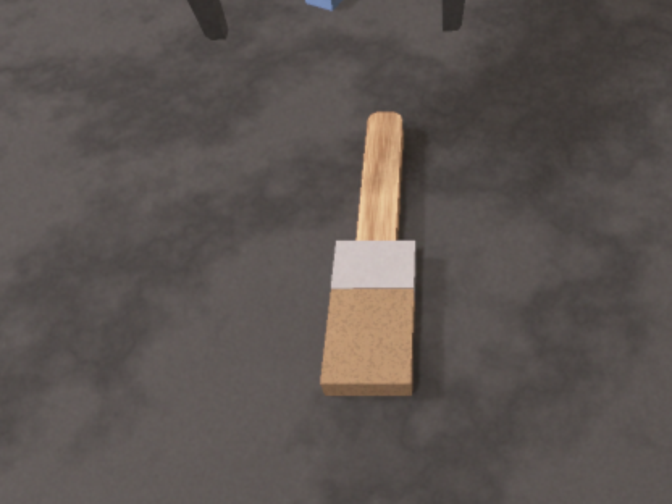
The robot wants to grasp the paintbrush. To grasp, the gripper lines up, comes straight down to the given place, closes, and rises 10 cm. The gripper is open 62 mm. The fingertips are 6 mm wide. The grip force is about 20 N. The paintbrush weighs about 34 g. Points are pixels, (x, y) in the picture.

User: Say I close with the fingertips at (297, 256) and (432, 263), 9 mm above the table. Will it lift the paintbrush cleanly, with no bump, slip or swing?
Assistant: Yes
